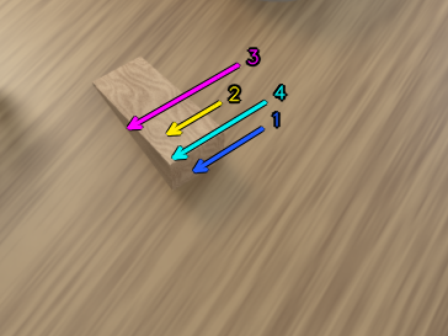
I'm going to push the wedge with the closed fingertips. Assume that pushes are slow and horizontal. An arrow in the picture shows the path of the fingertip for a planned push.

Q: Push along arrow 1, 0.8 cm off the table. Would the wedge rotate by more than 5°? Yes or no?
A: Yes
